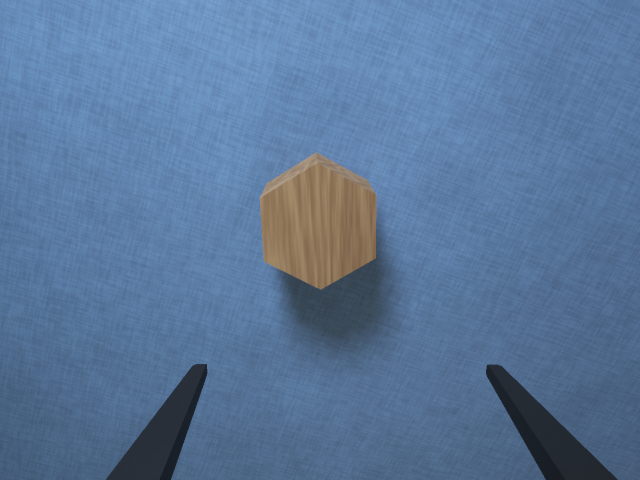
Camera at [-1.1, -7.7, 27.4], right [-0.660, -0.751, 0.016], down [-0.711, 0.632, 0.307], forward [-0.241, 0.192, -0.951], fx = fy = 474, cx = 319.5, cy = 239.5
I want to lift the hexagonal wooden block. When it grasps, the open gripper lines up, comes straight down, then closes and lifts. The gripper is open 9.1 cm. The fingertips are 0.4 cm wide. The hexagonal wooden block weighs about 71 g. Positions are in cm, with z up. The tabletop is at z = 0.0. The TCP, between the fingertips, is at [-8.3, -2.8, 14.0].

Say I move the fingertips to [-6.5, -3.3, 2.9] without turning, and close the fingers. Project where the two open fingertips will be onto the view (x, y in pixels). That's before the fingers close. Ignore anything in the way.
[233, 223] and [402, 224]

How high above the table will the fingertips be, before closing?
2.9 cm

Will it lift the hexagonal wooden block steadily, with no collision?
Yes.

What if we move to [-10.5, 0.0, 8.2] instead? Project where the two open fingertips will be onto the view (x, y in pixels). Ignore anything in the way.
[224, 363] and [420, 363]

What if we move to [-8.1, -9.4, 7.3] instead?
[345, 187] and [555, 189]
